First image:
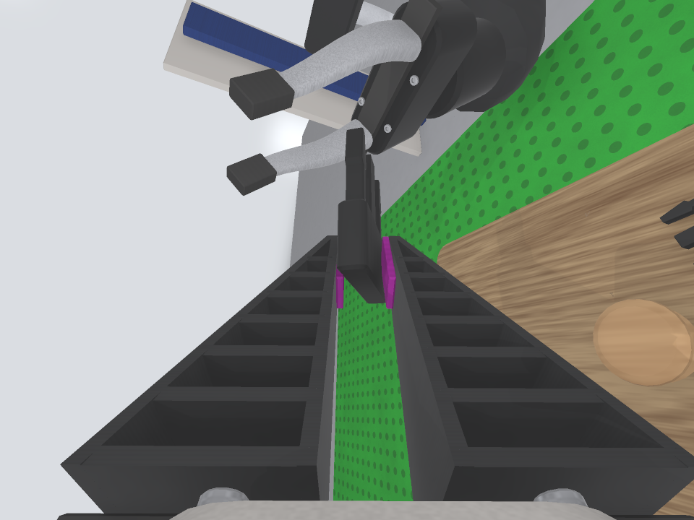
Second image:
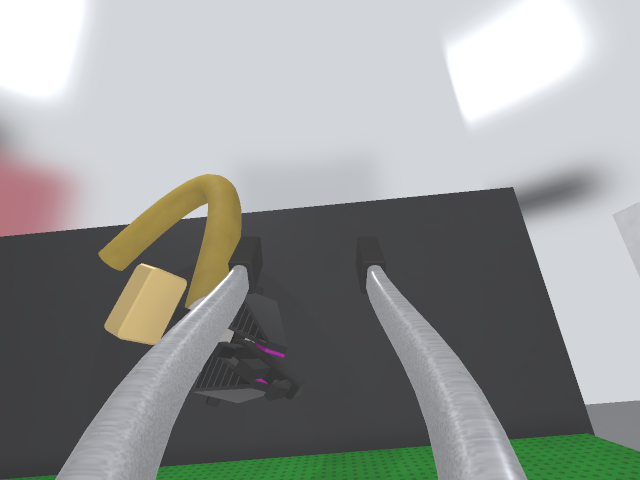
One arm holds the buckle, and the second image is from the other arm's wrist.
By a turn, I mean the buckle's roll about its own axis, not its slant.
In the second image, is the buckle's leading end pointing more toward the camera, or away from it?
toward
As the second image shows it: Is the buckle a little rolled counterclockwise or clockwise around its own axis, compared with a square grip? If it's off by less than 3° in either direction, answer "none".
clockwise
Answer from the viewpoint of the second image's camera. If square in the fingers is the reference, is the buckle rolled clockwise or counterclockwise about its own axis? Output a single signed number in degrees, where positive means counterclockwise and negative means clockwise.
-14
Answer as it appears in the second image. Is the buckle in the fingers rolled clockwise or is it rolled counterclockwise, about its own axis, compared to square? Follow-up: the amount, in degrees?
clockwise, 14°
